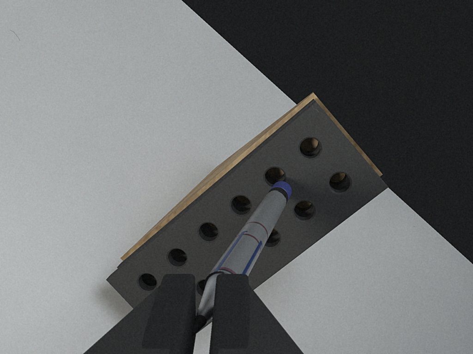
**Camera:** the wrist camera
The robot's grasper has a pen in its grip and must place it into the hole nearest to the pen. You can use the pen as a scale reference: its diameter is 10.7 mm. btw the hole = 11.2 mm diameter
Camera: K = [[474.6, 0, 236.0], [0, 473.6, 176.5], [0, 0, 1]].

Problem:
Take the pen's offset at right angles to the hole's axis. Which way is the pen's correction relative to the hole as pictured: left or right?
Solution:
Left

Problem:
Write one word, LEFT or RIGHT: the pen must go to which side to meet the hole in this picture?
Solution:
LEFT

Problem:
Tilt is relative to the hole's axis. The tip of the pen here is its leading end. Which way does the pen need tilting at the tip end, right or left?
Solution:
Left

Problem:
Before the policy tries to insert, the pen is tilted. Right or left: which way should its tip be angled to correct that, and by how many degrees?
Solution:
Left, 8 degrees

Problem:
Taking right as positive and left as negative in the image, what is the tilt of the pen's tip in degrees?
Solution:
8°

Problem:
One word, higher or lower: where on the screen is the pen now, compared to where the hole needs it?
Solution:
lower

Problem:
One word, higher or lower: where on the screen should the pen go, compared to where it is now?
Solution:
higher

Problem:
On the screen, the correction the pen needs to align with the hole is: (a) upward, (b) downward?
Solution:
(a) upward
